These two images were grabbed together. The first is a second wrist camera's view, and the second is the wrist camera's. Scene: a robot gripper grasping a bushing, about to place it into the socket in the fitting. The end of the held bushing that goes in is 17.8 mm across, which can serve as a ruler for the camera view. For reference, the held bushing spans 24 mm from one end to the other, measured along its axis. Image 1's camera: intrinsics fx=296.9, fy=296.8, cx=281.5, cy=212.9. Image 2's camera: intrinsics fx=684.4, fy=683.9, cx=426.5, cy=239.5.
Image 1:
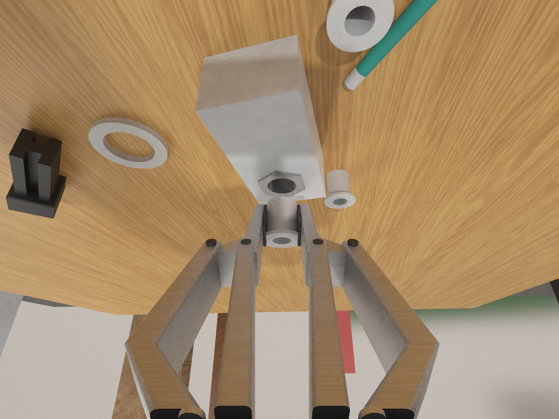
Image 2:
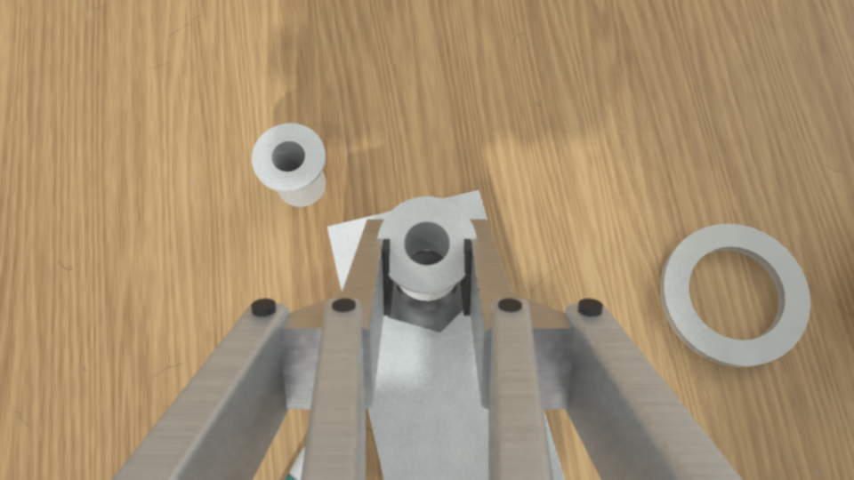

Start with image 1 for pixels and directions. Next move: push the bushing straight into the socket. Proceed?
Yes. It's lined up and straight, so push it straight in.
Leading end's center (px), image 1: (281, 203)
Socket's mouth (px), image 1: (281, 186)
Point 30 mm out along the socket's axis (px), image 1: (281, 230)
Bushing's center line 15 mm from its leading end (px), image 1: (281, 225)
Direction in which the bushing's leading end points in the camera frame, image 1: [0.00, -0.90, 0.44]
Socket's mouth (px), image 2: (427, 279)
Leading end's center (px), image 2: (427, 268)
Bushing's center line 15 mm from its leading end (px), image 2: (426, 253)
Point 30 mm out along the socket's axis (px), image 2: (427, 251)
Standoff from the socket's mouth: 12.2 mm
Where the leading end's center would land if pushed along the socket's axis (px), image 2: (427, 279)
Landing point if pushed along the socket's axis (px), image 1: (281, 186)
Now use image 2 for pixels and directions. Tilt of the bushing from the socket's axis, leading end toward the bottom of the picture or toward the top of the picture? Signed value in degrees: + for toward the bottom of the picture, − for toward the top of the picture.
0
